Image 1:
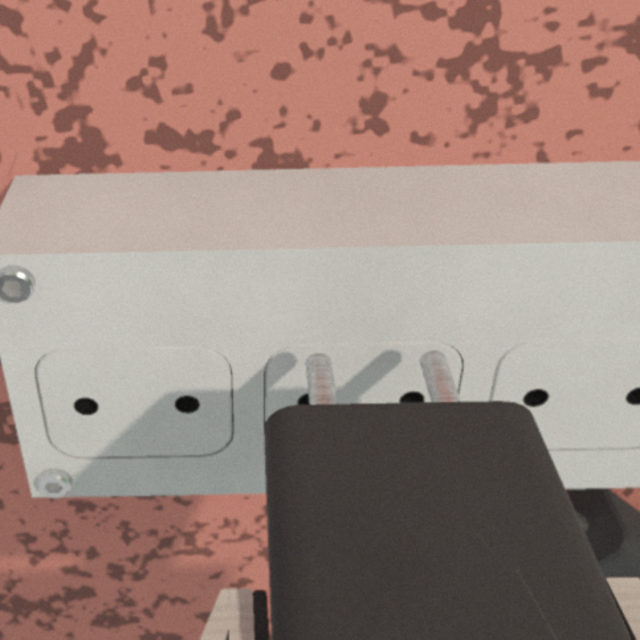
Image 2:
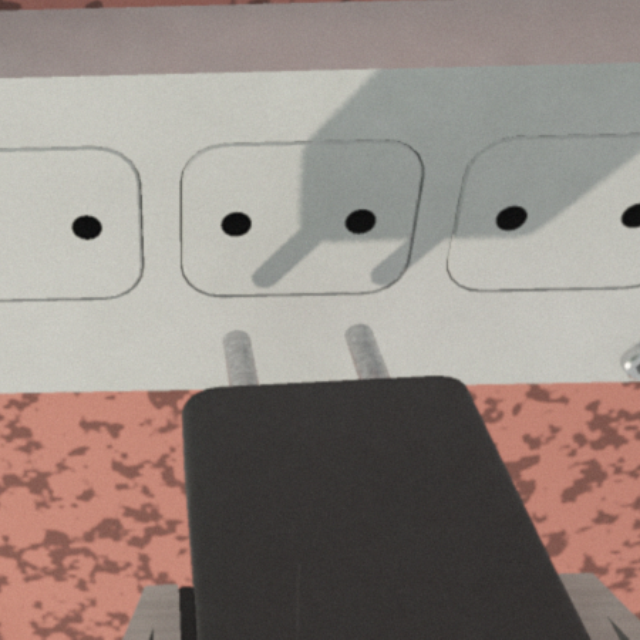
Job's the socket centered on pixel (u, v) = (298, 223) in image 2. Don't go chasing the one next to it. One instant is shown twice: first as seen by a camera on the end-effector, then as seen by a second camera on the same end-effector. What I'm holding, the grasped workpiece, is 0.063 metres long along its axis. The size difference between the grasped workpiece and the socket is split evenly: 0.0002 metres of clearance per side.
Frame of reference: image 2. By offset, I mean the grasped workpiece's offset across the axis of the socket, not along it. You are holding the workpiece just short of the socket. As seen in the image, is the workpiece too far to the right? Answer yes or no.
No
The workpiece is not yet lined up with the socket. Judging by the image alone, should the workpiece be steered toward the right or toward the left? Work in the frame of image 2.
Toward the right
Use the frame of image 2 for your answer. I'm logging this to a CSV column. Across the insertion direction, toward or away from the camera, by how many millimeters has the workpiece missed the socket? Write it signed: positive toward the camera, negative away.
-16
